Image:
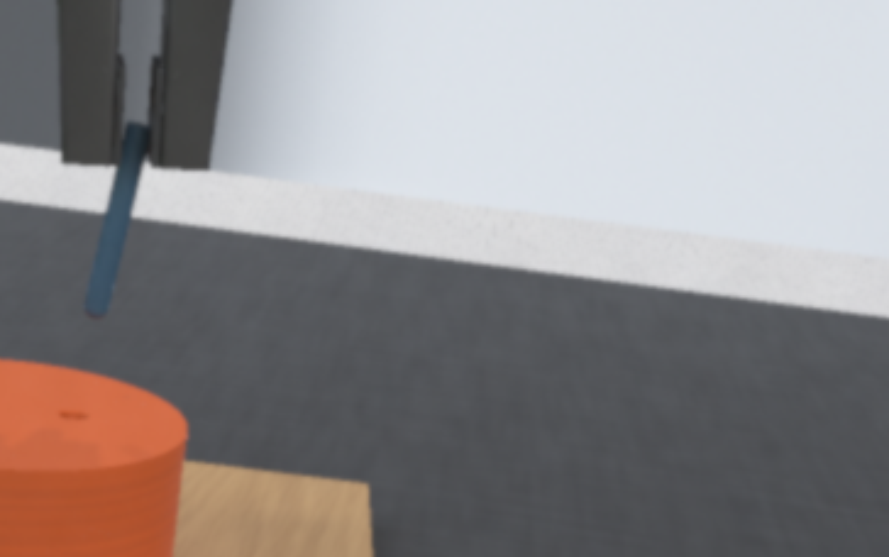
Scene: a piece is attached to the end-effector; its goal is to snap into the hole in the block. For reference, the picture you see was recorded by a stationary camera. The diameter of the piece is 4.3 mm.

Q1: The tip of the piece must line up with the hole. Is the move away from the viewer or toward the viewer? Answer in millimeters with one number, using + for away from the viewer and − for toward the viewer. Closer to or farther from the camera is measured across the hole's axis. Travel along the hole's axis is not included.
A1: +1.4
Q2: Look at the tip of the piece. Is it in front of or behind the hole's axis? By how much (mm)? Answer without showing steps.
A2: in front, 1.4 mm
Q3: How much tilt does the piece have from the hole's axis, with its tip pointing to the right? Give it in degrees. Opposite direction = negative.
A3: -8
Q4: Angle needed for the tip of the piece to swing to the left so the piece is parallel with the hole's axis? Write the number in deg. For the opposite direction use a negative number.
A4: -8
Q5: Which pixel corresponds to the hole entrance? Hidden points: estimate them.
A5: (73, 414)
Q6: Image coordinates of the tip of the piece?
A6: (93, 318)
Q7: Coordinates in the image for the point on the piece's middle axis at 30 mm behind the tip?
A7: (135, 142)
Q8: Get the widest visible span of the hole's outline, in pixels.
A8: 28 px
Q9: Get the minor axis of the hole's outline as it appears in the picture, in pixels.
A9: 8 px
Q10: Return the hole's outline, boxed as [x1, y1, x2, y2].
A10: [59, 410, 87, 419]
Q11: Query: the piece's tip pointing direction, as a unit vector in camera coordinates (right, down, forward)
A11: [-0.23, 0.92, 0.32]
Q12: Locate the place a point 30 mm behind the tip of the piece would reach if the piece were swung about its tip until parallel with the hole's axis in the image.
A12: (111, 137)
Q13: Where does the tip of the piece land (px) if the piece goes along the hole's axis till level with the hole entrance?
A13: (83, 418)
